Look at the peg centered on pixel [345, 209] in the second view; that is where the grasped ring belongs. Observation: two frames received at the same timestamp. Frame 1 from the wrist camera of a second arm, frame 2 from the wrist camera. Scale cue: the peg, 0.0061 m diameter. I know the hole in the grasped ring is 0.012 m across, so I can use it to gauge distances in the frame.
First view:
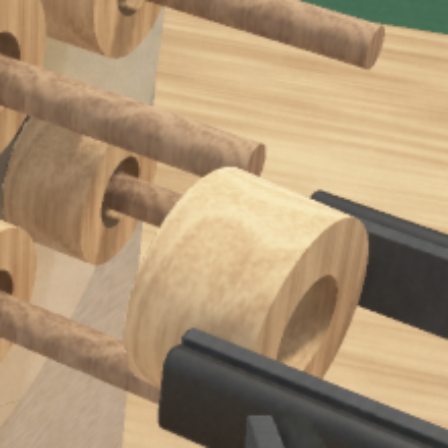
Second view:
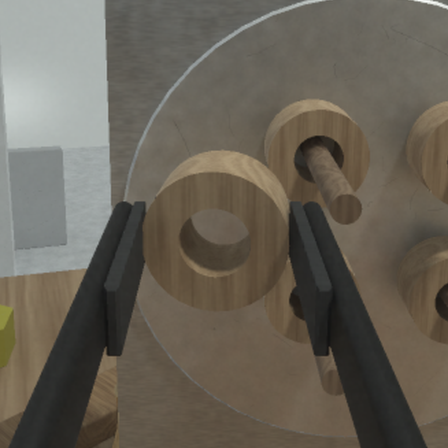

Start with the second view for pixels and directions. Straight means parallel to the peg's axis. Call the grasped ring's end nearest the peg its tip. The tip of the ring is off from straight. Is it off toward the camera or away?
away
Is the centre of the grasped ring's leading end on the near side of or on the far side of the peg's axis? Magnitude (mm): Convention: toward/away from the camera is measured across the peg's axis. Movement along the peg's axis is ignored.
6.9 mm to the near side
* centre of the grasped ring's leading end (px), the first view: [189, 274]
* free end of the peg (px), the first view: [254, 168]
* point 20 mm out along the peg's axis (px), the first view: [414, 224]
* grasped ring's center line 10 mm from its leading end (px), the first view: [270, 311]
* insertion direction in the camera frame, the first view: [-0.85, -0.35, 0.39]
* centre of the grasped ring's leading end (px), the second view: [222, 214]
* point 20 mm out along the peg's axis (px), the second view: [367, 249]
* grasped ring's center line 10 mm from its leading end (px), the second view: [217, 233]
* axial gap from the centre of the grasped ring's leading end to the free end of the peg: 3.7 mm
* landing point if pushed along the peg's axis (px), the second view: [222, 207]
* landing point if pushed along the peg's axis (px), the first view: [158, 262]
